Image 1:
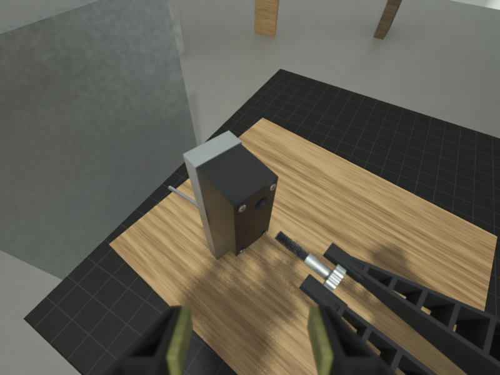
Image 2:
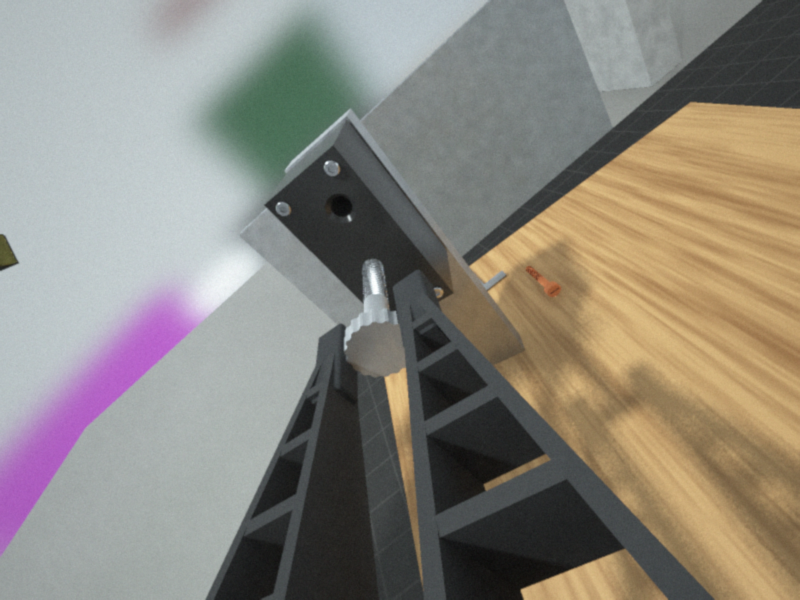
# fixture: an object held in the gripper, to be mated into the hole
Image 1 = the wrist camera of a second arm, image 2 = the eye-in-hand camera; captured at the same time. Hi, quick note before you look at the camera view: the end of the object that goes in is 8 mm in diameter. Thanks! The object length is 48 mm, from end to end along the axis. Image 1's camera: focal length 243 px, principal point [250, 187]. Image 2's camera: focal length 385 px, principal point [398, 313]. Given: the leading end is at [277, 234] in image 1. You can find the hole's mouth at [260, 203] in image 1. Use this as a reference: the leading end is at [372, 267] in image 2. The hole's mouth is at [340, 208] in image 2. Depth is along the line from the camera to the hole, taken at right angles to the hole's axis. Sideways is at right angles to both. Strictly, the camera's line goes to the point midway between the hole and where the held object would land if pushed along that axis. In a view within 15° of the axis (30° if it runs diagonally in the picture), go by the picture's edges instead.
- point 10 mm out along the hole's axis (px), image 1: [270, 213]
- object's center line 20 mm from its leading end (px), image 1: [300, 253]
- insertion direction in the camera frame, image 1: [-0.64, -0.63, 0.44]
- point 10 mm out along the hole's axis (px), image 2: [337, 219]
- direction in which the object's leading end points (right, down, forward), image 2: [-0.10, -0.55, 0.83]
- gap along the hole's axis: 18.5 mm
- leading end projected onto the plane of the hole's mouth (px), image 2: [375, 243]
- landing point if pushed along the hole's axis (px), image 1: [260, 217]
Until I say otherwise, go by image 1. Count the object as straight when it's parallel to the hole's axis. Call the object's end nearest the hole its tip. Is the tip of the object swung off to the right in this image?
No.
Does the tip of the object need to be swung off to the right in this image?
Yes.
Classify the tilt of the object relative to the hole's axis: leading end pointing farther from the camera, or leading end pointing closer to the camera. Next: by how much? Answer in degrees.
3.6° closer
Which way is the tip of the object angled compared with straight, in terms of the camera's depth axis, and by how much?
Toward the camera, 3.6°
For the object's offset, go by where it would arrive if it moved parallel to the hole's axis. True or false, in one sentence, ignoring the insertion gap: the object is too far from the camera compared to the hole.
True, it is too far from the camera.
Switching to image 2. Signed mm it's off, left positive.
-16.2 mm
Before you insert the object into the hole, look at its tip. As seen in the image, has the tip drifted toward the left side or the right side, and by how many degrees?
The left side, 5.2 degrees
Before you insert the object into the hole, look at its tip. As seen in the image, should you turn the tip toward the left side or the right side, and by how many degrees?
The right side, 5.2 degrees
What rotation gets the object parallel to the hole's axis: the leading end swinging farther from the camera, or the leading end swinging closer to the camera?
closer
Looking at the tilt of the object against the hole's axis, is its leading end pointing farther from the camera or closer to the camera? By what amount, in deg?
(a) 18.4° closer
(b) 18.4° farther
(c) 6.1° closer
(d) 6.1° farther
d
